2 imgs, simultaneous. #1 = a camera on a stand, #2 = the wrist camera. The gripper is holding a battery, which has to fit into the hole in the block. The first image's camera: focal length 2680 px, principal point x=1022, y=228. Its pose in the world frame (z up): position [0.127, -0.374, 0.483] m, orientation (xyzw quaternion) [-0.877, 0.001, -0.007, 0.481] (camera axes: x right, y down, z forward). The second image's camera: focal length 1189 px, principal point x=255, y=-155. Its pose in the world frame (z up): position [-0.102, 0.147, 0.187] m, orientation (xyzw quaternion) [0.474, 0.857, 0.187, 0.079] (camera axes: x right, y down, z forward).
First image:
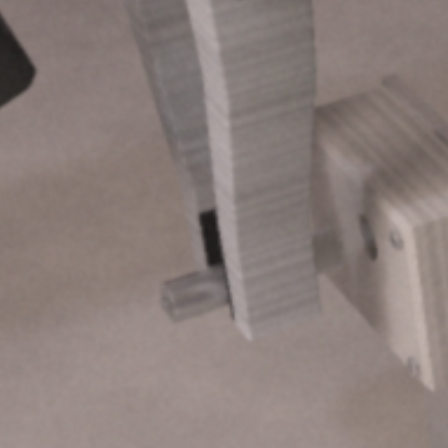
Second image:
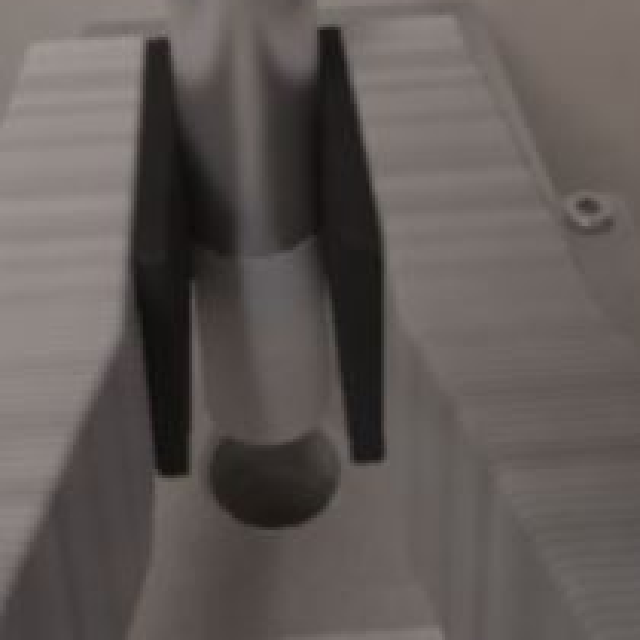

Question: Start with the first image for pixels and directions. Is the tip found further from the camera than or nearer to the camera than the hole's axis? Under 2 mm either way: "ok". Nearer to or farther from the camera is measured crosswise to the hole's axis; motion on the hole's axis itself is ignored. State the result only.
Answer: ok
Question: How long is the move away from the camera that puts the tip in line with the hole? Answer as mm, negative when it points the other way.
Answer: 0.2
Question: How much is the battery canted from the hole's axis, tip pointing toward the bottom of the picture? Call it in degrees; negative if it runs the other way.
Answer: 0
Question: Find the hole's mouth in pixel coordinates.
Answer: x=366, y=236
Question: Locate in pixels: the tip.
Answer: x=337, y=246
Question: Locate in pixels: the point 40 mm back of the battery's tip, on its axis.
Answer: x=183, y=298
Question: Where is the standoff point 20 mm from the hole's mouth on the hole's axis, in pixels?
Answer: x=291, y=261
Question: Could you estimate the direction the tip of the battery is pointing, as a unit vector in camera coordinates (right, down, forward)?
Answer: [0.81, -0.31, 0.50]
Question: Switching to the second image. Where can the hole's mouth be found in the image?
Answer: x=274, y=462
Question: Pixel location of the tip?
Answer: x=267, y=394
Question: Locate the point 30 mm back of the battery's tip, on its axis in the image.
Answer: x=247, y=90
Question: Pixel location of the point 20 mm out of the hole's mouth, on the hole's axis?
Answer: x=263, y=281
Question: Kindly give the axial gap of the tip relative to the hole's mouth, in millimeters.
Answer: 8.0 mm
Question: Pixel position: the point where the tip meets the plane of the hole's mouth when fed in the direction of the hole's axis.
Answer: x=271, y=463
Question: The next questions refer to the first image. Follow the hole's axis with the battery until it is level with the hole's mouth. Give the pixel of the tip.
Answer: x=366, y=236
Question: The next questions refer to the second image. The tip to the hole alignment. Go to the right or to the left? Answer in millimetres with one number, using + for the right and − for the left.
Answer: 0.2
